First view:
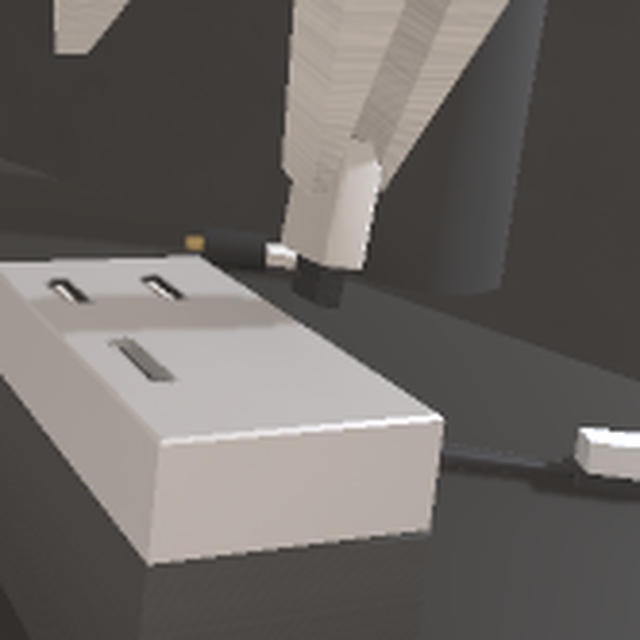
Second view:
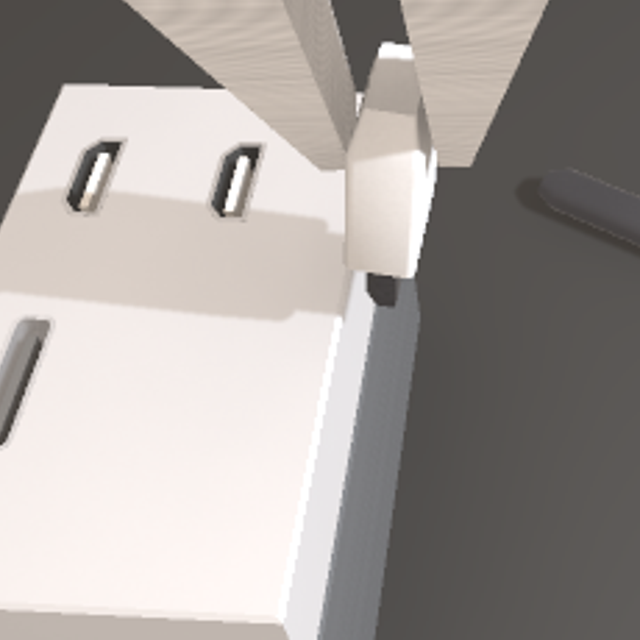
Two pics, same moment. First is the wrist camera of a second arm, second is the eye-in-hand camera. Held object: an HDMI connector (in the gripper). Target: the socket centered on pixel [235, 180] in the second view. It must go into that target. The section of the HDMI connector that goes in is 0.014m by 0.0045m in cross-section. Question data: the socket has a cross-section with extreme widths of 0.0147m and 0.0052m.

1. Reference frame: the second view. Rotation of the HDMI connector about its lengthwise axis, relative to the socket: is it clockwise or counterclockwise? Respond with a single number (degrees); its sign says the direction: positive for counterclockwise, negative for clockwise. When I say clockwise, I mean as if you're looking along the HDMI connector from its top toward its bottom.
-3

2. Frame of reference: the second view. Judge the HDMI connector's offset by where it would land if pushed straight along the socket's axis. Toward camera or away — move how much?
26 mm away from the camera.

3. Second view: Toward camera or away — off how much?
26 mm toward the camera.

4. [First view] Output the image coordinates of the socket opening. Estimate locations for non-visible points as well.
[161, 287]

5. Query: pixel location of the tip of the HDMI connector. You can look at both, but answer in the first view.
[311, 298]

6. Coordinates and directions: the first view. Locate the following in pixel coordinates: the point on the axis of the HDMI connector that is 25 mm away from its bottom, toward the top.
[334, 184]

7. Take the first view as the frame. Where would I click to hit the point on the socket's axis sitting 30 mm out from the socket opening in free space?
[174, 154]

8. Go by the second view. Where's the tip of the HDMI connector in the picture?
[388, 268]

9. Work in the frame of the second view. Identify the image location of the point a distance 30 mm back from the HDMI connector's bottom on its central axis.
[396, 111]

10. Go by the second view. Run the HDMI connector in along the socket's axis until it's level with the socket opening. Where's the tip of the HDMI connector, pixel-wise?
[390, 279]

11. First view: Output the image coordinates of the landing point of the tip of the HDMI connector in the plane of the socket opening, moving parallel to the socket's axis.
[310, 310]

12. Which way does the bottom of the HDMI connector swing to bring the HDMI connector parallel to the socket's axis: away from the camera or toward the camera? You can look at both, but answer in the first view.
away

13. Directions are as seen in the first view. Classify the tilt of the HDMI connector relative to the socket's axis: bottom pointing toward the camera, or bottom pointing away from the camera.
toward
